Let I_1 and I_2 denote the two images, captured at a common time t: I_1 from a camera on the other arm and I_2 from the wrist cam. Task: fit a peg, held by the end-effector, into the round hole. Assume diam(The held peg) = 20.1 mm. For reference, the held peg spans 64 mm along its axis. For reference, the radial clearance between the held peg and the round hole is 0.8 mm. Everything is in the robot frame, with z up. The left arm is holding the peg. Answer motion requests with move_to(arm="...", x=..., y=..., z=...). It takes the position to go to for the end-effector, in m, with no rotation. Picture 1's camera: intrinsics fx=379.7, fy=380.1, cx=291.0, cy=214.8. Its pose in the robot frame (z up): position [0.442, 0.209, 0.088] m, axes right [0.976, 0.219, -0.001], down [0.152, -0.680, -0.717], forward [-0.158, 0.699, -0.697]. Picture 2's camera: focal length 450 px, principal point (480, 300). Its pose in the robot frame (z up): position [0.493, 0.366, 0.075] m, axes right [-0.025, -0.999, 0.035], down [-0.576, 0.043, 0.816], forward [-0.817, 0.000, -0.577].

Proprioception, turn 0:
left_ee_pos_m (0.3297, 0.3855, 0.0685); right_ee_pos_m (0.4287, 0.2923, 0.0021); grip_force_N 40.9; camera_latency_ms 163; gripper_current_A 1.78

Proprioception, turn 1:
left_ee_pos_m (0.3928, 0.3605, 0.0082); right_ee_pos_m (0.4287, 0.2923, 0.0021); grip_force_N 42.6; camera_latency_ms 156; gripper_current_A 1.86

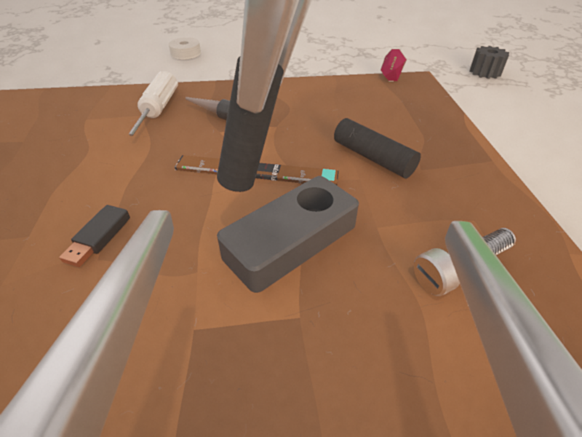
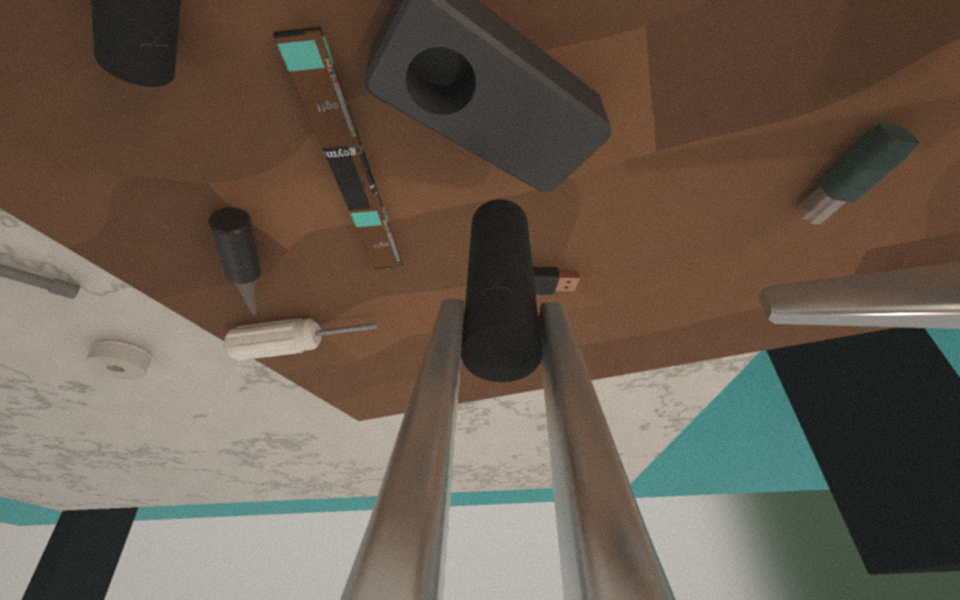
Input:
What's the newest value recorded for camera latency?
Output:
156 ms
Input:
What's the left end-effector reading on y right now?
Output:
0.3605
